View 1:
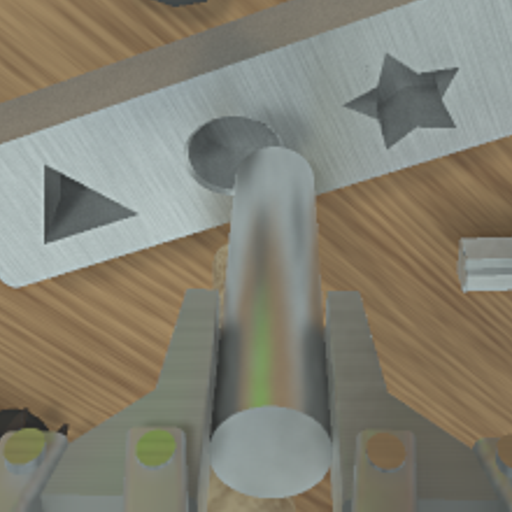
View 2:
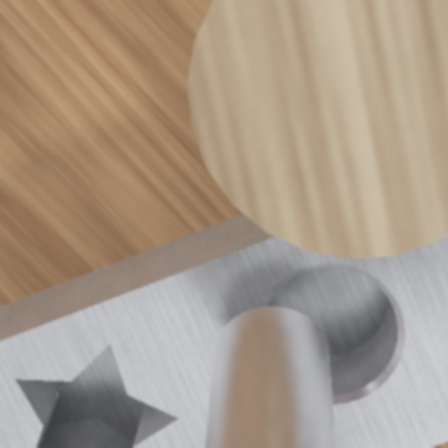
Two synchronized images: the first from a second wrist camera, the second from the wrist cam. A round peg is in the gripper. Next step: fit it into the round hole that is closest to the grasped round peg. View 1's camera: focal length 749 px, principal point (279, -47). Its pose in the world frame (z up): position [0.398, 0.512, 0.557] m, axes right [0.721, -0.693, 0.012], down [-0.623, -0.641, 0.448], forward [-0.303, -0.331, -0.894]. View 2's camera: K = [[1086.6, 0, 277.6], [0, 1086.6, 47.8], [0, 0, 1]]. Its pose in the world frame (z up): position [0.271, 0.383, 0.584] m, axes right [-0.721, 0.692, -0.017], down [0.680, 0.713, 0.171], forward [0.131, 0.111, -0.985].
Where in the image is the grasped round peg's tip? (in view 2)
(271, 356)
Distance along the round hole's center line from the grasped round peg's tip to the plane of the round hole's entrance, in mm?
7.4 mm
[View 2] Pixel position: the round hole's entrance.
(330, 334)
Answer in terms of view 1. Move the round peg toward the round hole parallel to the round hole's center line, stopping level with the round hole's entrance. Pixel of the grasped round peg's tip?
(274, 156)
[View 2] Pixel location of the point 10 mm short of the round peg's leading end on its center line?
(270, 400)
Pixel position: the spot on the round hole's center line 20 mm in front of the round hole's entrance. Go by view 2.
(334, 400)
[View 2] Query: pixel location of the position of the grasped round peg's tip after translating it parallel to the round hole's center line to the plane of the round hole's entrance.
(272, 334)
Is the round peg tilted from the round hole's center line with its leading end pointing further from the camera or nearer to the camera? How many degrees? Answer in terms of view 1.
further, 8°
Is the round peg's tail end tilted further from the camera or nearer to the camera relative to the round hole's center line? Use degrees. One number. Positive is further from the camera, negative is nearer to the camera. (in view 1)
-8
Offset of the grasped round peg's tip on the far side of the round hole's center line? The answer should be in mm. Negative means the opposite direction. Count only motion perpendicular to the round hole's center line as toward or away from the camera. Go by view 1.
-0.3
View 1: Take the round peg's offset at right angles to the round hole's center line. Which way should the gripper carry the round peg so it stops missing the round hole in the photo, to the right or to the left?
It should carry it to the left.
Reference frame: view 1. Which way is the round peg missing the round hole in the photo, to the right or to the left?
It's missing it to the right.
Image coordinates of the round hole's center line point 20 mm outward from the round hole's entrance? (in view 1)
(230, 228)
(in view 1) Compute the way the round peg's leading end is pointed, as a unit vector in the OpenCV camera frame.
[0.00, -0.31, 0.95]
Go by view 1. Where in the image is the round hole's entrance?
(234, 157)
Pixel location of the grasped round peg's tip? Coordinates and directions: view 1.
(274, 181)
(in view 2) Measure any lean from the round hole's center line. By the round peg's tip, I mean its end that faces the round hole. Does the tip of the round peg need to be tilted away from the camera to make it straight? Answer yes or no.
yes
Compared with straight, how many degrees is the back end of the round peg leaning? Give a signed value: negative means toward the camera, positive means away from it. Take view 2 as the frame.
+8°
